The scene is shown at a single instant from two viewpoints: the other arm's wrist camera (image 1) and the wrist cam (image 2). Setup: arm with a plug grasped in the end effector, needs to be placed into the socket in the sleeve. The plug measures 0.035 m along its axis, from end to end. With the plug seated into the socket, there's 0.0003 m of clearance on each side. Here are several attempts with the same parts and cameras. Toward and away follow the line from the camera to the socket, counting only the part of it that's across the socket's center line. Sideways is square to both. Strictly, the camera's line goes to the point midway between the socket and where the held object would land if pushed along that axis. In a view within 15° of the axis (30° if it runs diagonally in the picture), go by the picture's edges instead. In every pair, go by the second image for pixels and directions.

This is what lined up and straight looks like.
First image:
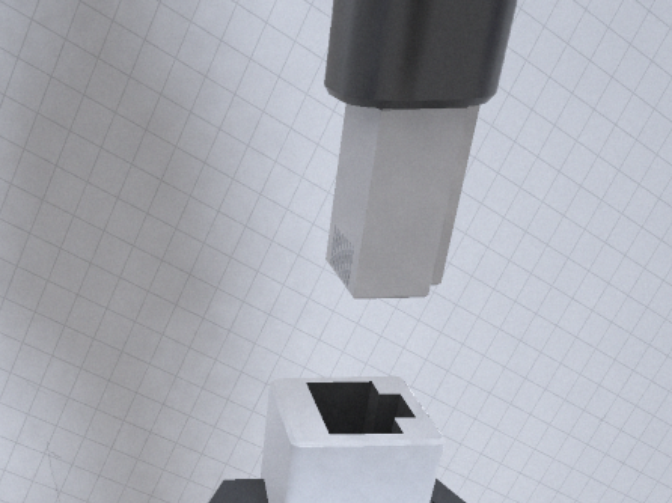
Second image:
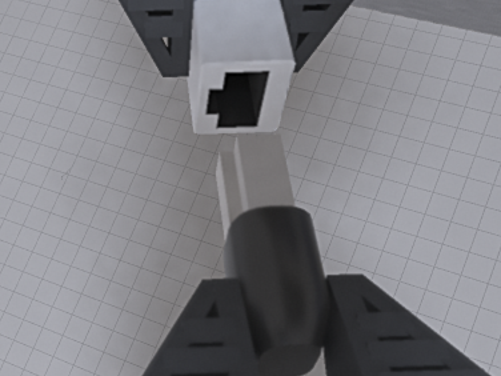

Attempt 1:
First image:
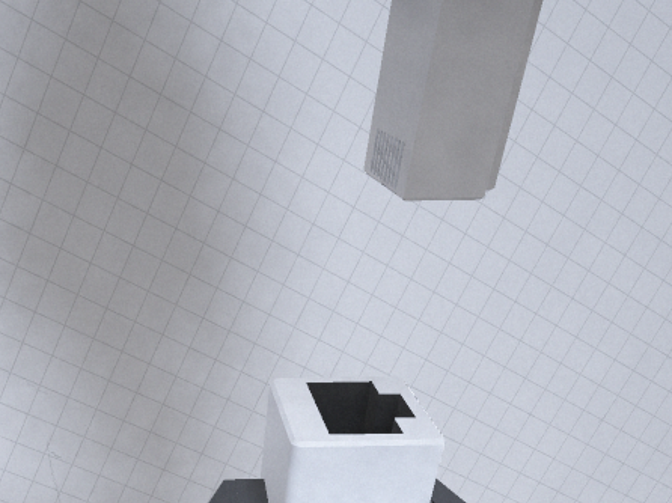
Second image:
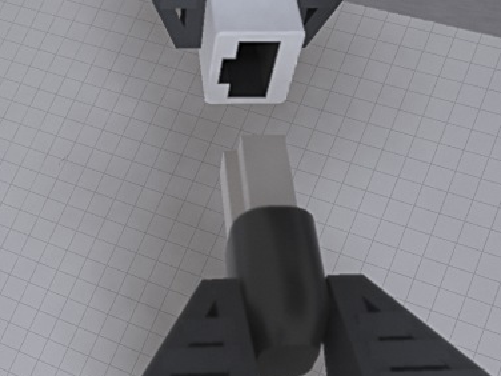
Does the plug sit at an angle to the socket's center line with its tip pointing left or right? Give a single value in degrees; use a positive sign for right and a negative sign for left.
+1
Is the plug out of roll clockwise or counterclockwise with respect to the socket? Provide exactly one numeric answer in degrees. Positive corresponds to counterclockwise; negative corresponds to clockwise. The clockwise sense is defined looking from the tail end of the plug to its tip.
+2
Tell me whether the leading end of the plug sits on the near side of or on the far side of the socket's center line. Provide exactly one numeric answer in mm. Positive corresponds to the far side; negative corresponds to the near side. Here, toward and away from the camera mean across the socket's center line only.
-1.6
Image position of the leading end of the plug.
(256, 160)

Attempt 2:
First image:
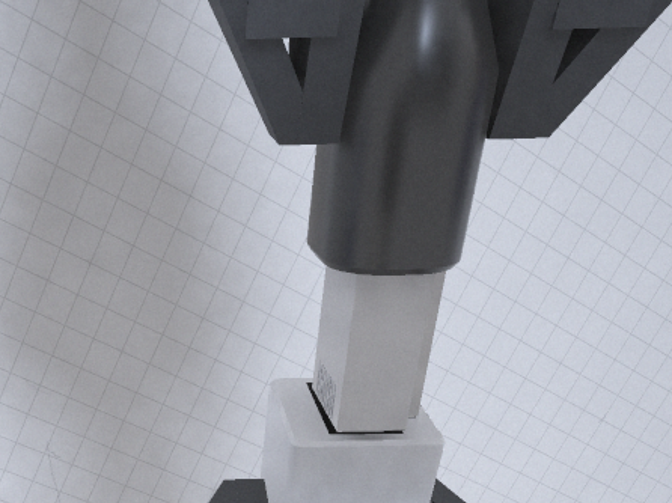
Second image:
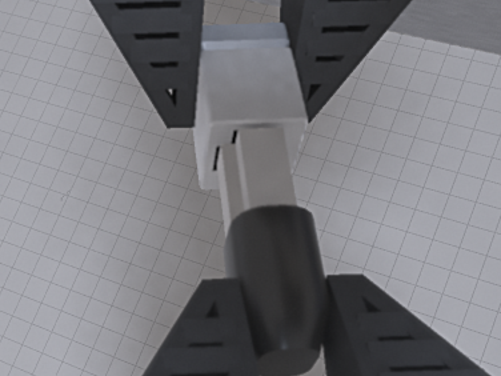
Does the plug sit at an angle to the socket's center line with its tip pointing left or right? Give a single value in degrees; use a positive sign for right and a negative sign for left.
+1
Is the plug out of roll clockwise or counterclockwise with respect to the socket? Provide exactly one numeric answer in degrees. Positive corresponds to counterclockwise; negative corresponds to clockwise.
0
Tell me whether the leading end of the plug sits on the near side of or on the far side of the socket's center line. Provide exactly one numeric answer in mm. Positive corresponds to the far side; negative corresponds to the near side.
-1.6
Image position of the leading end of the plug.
(253, 152)

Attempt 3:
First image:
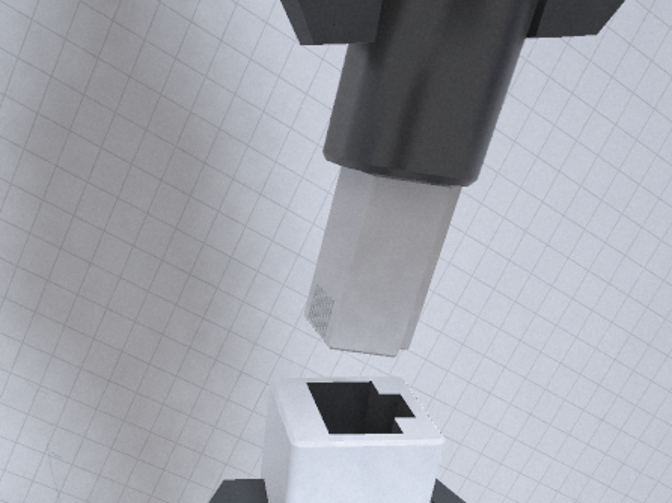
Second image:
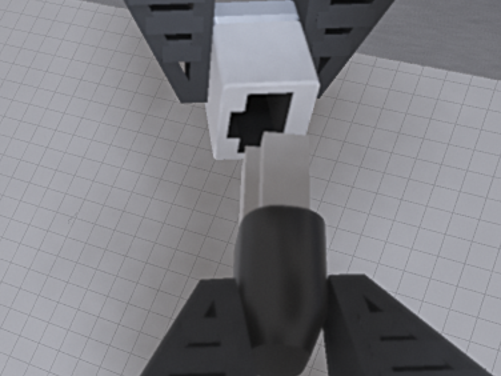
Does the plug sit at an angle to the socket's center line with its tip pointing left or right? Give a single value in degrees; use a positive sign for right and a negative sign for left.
+10
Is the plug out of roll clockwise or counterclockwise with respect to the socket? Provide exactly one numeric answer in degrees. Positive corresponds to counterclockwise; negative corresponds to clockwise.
0
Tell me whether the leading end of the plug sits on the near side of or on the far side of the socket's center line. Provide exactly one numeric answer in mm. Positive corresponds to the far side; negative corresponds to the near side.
+1.2
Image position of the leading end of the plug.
(279, 158)

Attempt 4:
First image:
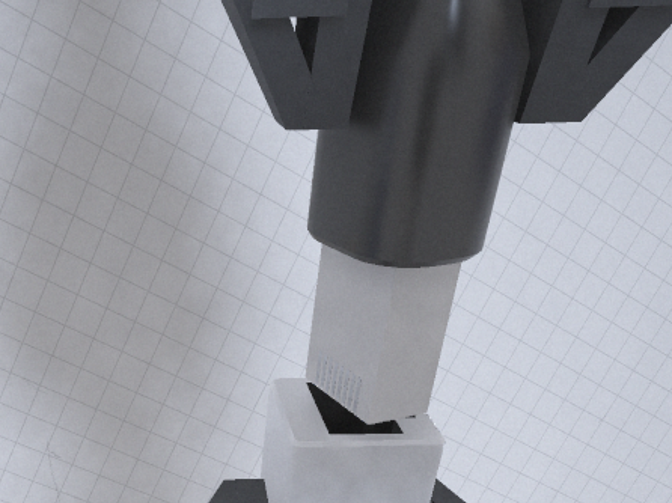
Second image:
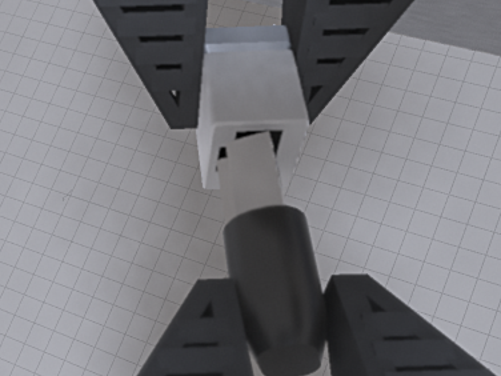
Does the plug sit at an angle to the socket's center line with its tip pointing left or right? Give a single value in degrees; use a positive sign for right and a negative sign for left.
0
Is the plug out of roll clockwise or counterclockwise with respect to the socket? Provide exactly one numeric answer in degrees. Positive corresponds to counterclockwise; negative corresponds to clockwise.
+19
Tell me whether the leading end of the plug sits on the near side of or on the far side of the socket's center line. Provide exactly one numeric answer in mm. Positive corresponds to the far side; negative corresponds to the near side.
-1.7
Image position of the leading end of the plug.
(253, 160)
